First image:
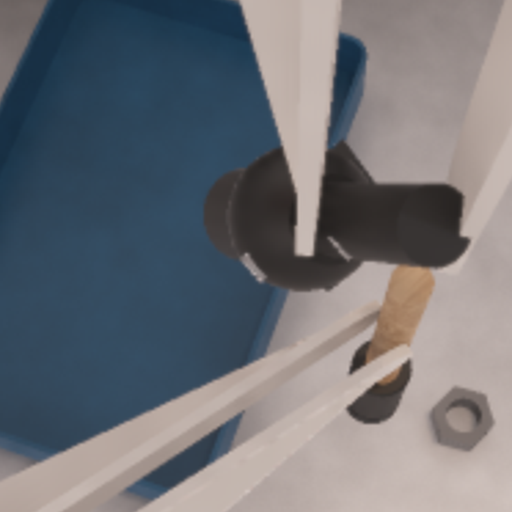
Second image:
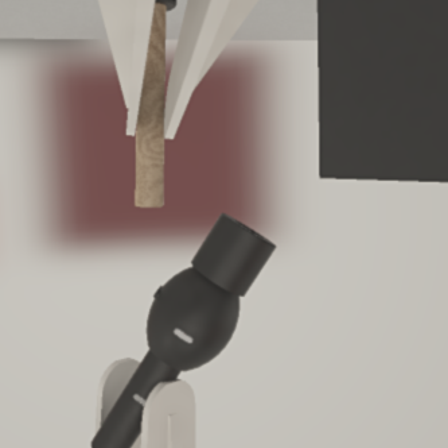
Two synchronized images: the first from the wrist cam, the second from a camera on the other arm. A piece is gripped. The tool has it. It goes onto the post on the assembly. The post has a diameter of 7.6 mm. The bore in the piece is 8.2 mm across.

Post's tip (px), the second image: [149, 206]
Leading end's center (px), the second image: [249, 229]
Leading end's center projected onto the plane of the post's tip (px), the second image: [249, 213]
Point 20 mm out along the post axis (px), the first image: [428, 237]

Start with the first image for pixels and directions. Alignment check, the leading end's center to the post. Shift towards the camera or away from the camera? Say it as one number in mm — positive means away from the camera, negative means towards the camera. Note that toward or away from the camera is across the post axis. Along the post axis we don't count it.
-6.3

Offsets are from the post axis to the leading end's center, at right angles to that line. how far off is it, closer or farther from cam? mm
farther, 6.3 mm

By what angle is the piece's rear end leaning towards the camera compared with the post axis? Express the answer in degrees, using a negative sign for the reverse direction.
+21

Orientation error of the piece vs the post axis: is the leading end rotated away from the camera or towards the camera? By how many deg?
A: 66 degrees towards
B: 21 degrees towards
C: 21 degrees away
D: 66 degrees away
C

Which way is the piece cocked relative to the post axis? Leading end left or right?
Left
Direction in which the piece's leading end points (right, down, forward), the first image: [-0.35, -0.18, 0.92]

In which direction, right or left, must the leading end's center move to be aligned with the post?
Right

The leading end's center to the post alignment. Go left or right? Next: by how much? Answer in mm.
29.2 mm right
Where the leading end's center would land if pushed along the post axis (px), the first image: [247, 224]
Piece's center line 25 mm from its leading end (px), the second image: [195, 313]
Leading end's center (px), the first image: [247, 215]
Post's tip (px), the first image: [412, 282]

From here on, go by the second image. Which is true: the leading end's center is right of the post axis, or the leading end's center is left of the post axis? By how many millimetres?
25.8 mm right
